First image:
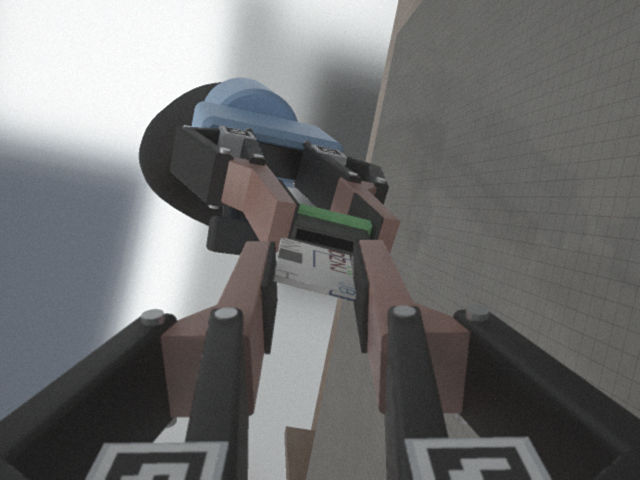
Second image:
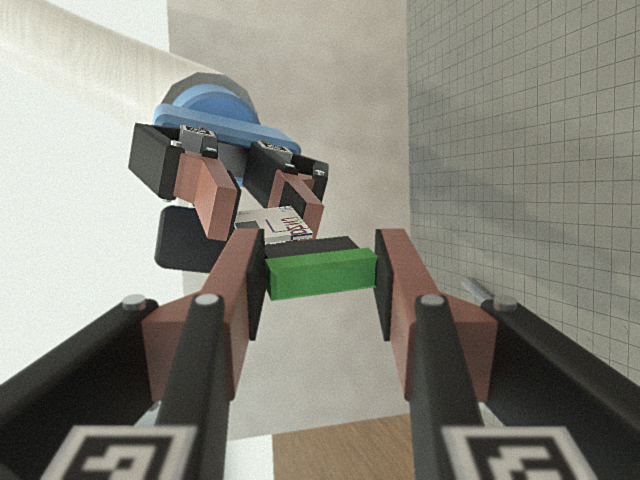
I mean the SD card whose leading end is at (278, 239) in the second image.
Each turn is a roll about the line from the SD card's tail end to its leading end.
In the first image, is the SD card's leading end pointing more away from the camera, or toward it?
away

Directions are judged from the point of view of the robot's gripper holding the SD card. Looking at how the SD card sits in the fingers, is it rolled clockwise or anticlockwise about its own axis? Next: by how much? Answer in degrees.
16 deg clockwise

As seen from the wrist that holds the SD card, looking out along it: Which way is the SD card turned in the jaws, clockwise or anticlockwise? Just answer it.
clockwise
